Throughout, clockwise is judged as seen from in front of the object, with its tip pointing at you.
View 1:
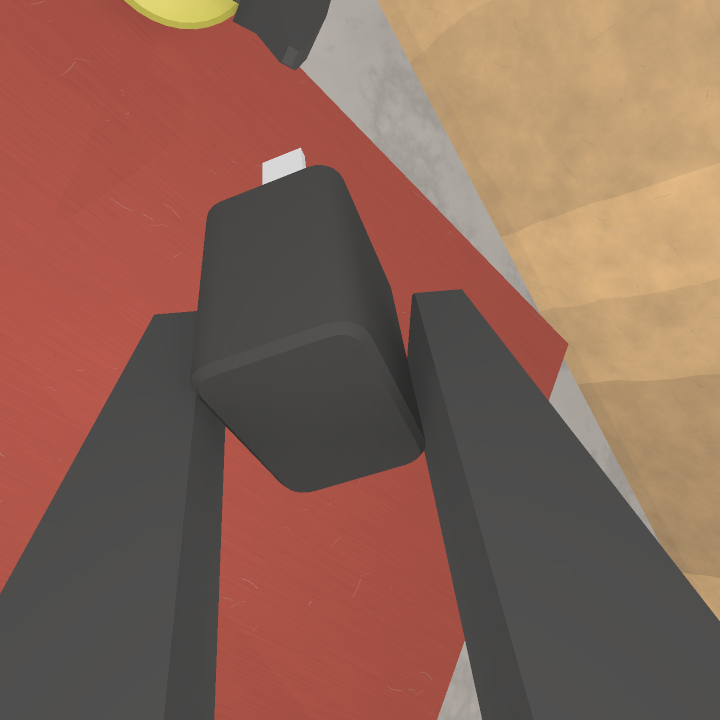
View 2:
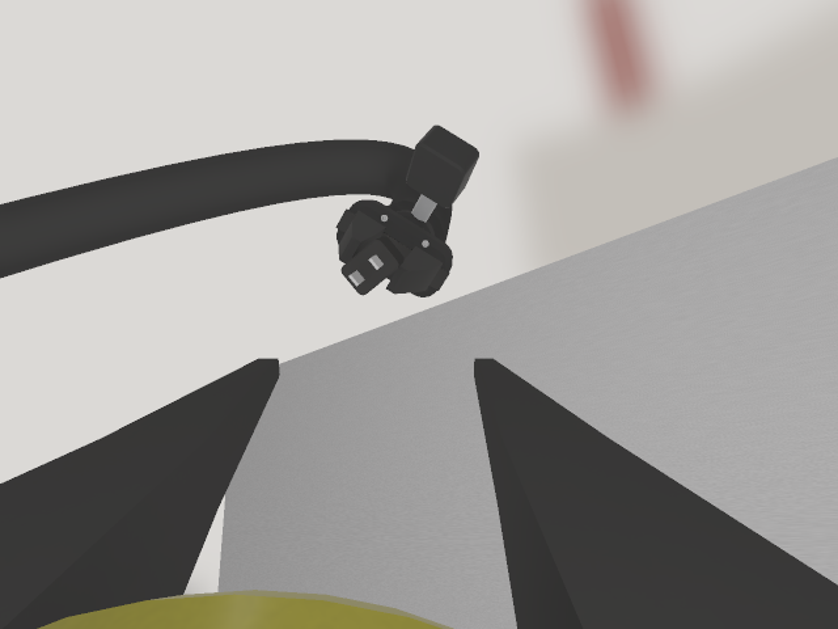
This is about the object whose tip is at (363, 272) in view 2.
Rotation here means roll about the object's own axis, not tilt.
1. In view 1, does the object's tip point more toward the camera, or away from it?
away
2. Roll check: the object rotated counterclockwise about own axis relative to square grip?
no
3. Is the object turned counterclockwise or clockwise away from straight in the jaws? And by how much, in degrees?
clockwise, 19.5°
